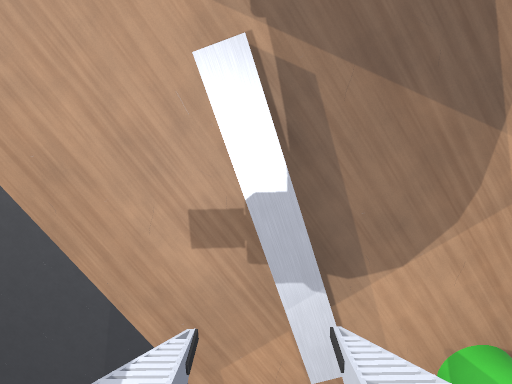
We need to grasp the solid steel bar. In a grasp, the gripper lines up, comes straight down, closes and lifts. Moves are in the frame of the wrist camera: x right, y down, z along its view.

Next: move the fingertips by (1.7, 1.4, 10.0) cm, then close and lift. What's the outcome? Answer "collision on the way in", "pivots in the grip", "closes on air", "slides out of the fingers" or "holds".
collision on the way in

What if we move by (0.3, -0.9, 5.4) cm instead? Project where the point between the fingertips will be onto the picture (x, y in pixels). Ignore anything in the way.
(266, 280)

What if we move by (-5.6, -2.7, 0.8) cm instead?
(150, 271)

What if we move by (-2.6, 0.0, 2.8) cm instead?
(215, 309)

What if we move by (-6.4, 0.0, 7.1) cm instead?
(170, 285)

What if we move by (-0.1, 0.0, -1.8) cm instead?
(262, 353)

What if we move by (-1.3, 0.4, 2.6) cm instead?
(239, 318)

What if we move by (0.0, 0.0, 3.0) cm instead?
(262, 308)

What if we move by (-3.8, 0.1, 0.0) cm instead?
(181, 335)
